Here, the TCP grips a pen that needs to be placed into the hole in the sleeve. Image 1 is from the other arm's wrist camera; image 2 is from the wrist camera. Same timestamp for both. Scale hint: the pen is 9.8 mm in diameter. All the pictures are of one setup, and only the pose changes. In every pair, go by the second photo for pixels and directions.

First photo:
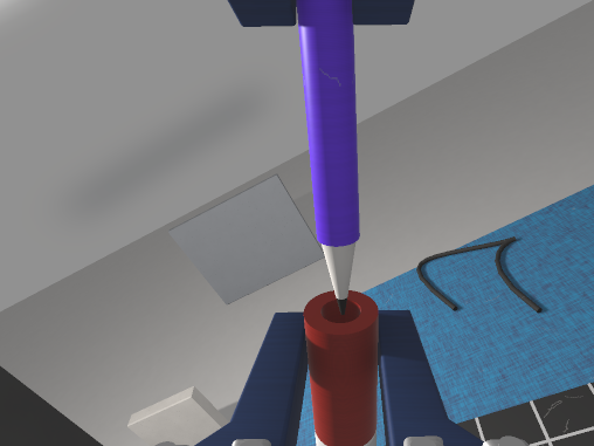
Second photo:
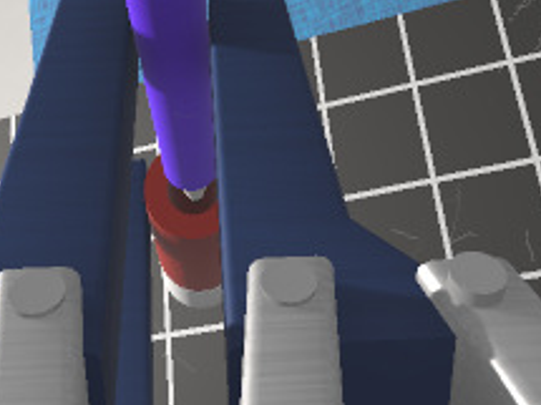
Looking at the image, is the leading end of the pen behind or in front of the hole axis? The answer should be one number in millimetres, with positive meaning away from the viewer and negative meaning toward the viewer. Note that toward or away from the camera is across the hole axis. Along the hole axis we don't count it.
-3.1

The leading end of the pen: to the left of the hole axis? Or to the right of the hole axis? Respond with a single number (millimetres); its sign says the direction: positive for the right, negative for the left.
0.4

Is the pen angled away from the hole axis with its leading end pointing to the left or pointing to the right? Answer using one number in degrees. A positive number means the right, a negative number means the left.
0.9

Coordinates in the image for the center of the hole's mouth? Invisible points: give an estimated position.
(193, 187)

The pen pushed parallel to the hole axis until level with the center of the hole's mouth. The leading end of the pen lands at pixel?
(197, 203)

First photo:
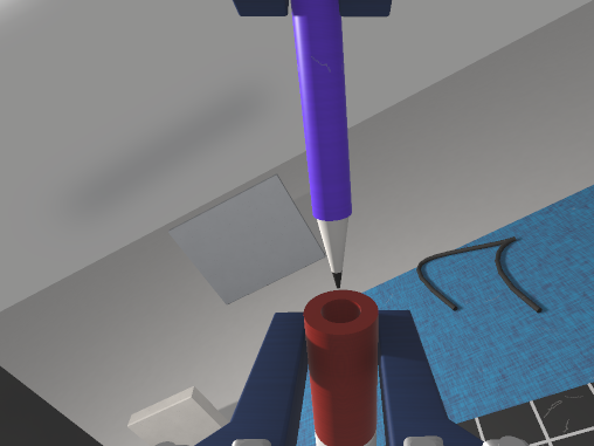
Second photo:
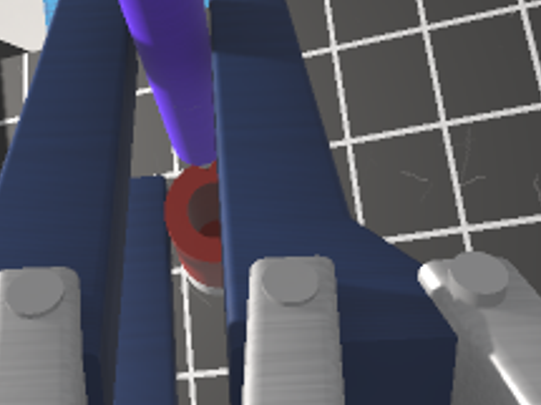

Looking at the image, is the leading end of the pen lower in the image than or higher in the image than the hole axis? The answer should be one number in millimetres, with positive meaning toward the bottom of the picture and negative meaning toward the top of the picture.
-7.9

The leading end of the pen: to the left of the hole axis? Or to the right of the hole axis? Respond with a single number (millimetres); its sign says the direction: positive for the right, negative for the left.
-1.4

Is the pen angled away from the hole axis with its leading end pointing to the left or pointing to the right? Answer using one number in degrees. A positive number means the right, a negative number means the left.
1.8

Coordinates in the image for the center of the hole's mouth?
(214, 209)

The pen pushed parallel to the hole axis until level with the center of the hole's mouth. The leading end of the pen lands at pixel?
(207, 169)
